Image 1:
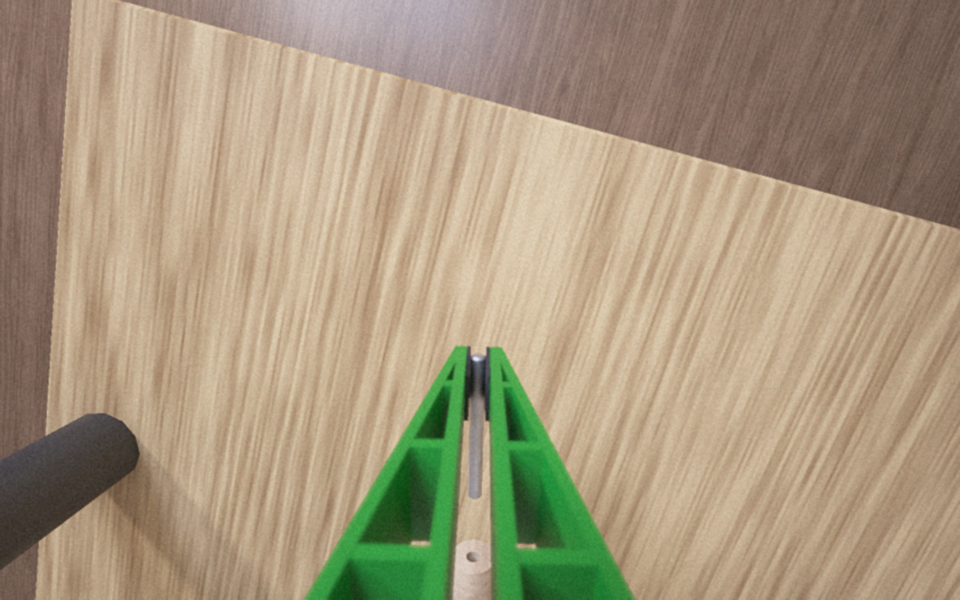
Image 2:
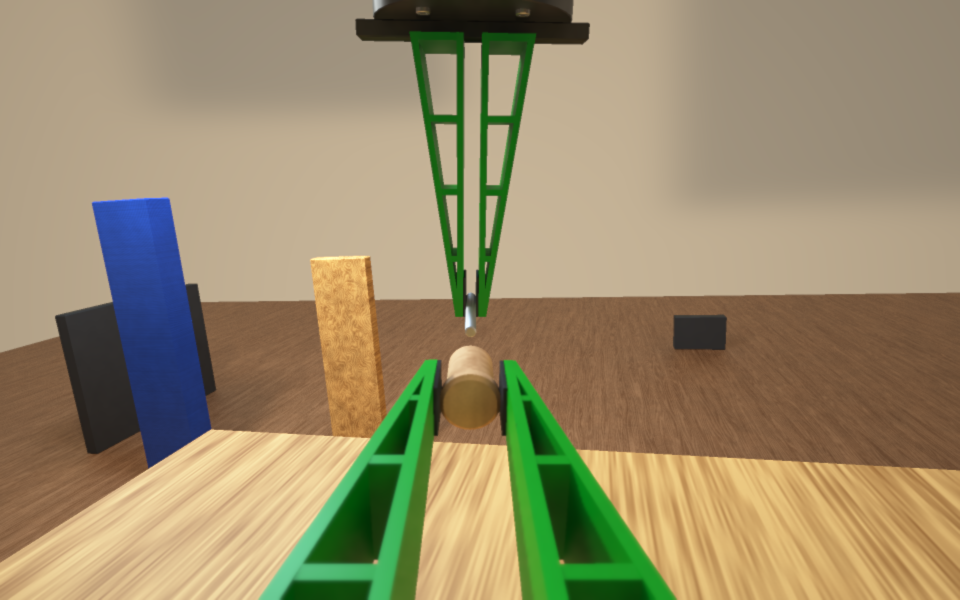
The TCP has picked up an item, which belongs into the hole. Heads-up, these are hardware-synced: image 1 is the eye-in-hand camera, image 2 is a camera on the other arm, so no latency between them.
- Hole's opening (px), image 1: (473,556)
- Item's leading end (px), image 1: (474,495)
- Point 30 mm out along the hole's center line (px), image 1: (475,479)
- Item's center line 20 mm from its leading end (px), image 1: (476,439)
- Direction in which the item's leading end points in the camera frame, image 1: [-0.02, 0.95, 0.30]
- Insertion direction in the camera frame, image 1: [-0.02, 0.95, 0.31]
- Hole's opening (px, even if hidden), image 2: (470,366)
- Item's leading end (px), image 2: (470,332)
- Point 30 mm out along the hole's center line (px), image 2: (470,332)
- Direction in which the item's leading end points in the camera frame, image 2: [0.02, 0.28, -0.96]
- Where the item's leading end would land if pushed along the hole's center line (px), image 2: (470,360)
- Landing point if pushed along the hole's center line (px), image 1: (473,561)
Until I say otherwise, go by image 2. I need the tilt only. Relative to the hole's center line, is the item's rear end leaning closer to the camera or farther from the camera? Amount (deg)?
1° farther
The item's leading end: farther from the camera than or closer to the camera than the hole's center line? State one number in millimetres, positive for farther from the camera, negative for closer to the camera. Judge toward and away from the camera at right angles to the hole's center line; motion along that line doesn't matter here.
-2.0
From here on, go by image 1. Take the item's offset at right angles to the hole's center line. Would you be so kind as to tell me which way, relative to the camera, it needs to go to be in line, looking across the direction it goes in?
Away from the camera
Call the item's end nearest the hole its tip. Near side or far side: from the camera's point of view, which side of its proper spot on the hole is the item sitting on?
Near side
